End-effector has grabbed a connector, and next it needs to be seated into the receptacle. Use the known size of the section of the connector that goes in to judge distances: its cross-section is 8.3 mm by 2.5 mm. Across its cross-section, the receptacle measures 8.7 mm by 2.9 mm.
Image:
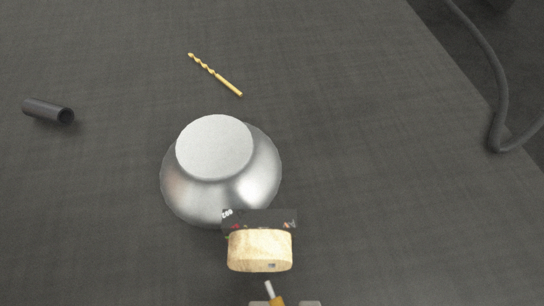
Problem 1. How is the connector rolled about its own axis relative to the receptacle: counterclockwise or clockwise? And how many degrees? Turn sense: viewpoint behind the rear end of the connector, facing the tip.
0°
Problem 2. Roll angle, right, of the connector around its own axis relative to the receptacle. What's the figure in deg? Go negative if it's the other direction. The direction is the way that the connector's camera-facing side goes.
0
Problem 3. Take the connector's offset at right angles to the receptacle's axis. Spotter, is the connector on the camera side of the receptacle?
No
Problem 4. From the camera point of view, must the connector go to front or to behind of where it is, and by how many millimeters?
To front, 4.2 mm
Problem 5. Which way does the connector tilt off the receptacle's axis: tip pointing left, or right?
left
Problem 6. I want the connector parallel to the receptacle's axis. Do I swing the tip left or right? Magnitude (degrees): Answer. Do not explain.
23° right
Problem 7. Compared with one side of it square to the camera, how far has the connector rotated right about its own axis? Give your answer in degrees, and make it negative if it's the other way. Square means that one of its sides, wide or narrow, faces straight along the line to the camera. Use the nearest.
4
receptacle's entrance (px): (271, 265)
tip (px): (266, 283)
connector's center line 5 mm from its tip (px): (271, 295)
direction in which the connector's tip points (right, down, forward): [-0.40, -0.74, 0.54]
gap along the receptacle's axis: 5.7 mm
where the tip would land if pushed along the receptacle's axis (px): (266, 267)
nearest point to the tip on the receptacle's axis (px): (271, 281)
